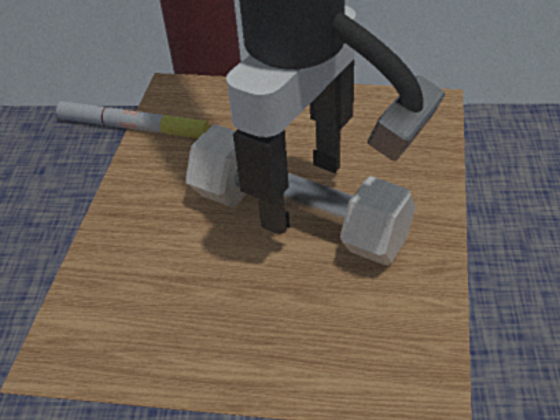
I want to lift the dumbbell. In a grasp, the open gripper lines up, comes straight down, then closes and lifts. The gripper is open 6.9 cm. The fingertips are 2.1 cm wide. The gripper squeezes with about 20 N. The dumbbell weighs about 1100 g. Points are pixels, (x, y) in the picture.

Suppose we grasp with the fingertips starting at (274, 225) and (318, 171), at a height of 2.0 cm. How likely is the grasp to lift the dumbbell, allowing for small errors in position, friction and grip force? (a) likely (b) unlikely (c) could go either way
a
